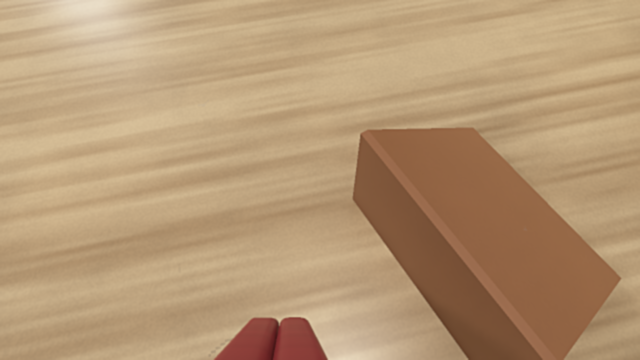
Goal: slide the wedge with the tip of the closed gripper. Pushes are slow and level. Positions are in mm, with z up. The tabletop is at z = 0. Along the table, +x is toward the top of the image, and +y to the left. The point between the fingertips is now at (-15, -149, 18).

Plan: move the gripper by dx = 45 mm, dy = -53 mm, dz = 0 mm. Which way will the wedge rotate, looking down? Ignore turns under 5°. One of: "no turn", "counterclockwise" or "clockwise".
clockwise

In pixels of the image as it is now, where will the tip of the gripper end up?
(485, 154)
